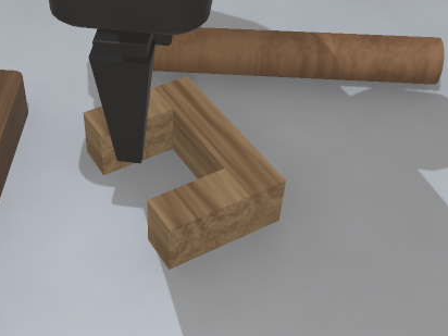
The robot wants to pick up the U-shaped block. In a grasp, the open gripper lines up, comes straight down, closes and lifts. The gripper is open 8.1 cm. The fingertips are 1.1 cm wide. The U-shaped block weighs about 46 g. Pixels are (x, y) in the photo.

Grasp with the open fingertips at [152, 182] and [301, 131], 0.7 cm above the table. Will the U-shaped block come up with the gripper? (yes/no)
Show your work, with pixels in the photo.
Way in: clear.
The fingers overlap it by 1.9 cm from their tips.
Width at the pads: 1.8 cm
Once gripped, the pads press on it head-on.
Weight: about 46 g
Center of mass: [188, 161], 1.4 cm horizontally from the middle of where it's gripped
The pads can hold that.
Answer: yes
